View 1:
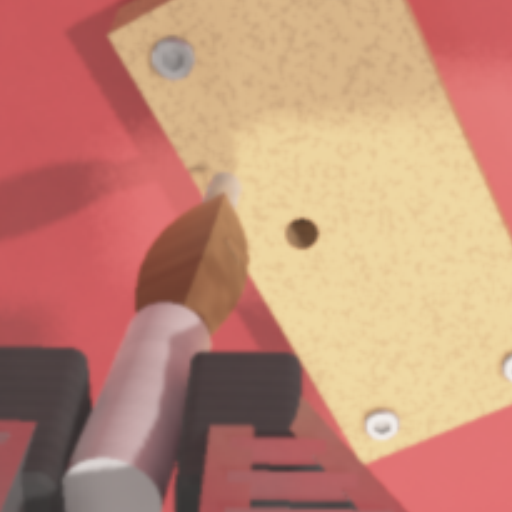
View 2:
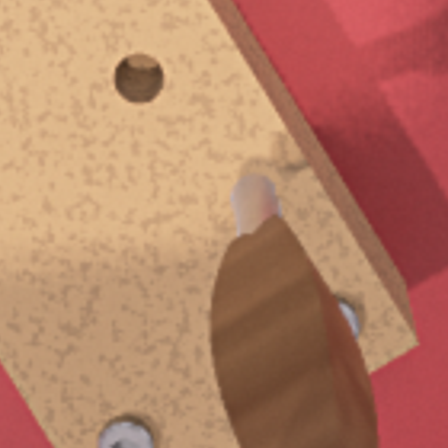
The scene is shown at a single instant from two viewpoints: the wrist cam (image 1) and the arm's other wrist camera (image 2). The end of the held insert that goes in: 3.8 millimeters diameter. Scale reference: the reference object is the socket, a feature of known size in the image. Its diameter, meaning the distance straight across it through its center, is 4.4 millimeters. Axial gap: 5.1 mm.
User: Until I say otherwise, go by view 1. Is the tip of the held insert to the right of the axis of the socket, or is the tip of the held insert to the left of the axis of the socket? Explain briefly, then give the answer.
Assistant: Tip at (225,187), socket at (301,233)
Gap along the axis ≈ 5.1 mm
Pushed straight in, it lands at (227,170)
Its miss has a component of 78.3 px to the left
Scale that way ≈ 8.14 px/mm
Offset = 78.3 / 8.14 = 9.6 mm
So: Left
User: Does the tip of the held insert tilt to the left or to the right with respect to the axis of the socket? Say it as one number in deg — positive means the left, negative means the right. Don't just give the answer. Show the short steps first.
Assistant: Tip at (225,187)
50 mm back along its center line: (147,400)
If it were straight, that would be at (194,423)
The difference has a component of 48.2 px to the left
At about 11.93 px/mm, that's 48.2 / 11.93 = 4.0 mm
Its back end leans asin(4.0 / 50) = 5° that way, so its tip points to the right
So: -5
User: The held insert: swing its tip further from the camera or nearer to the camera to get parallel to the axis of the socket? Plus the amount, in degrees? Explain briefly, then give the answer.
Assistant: If it were straight, the held insert would be seen about 23° from end-on
It's seen about 22° from end-on
Its back end leans 23 - 22 = 1° nearer to the camera, so its tip points further from the camera
So: Nearer, 1 degree
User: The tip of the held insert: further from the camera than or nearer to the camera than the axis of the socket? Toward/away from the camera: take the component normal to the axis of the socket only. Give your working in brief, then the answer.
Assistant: View 1: tip at (225,187), socket at (301,233)
View 2: tip at (253,195), socket at (139,78)
Let g be the gap along the axis, d the offset away from view 1's camera, and s the offset to the right in view 1
s ≈ -9.6 mm
In view 1 it looks -5.4 mm out along the axis: 0.42 g + 0.9 d + 0.07 s = -5.4
In view 2 it looks 7.8 mm out along the axis: 0.36 g - 0.93 d + 0.12 s = 7.8
Solving: g = 5.1 mm, d = -7.6 mm
So: Nearer
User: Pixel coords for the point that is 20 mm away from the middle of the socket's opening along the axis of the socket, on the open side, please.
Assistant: (301,310)
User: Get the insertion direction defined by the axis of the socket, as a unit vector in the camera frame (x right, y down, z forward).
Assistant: [0.00, -0.58, 0.81]
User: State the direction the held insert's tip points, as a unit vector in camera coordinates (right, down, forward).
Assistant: [0.08, -0.55, 0.83]
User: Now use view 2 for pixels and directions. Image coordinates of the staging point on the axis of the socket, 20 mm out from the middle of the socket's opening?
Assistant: (126,181)
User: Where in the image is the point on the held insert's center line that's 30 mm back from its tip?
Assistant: (302,421)
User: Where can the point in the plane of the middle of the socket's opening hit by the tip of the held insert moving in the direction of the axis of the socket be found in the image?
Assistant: (252,168)
